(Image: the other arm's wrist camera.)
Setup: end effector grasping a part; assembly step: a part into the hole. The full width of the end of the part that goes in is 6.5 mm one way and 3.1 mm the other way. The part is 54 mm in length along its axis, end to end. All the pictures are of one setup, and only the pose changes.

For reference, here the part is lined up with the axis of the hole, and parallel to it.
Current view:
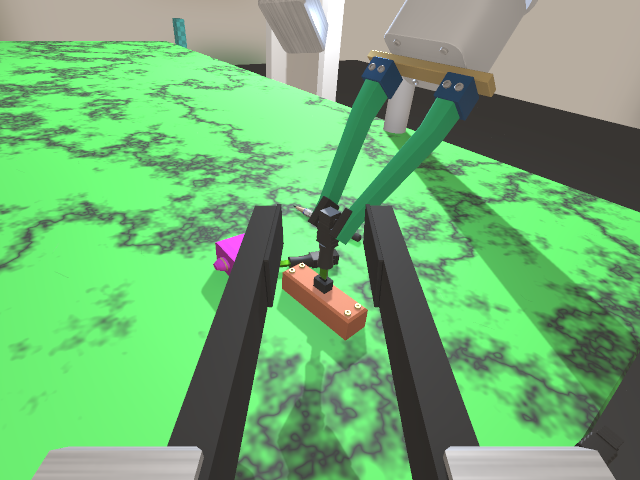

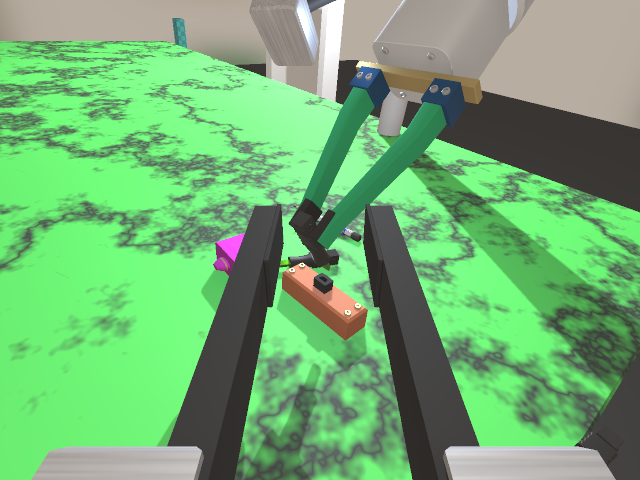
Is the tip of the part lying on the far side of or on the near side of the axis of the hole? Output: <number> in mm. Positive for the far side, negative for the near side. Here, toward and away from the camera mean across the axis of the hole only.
-1
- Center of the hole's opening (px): (323, 279)
